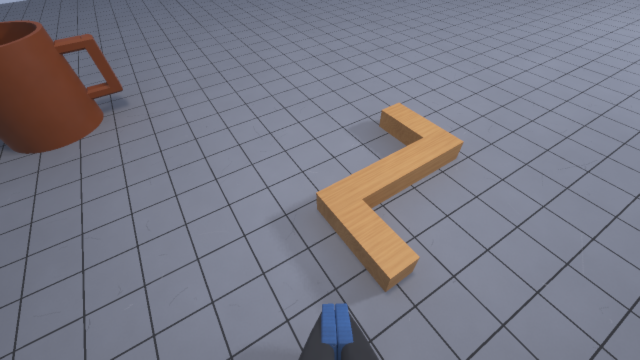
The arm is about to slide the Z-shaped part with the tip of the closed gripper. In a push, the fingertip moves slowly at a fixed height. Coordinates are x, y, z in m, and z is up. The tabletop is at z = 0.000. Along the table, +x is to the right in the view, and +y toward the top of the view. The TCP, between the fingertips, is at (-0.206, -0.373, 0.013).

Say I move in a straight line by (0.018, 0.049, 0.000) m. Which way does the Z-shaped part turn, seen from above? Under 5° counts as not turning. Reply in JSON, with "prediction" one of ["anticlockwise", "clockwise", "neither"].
{"prediction": "neither"}

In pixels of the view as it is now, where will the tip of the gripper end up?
(362, 231)

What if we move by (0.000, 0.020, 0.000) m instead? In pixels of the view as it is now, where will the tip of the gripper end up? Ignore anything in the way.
(333, 279)
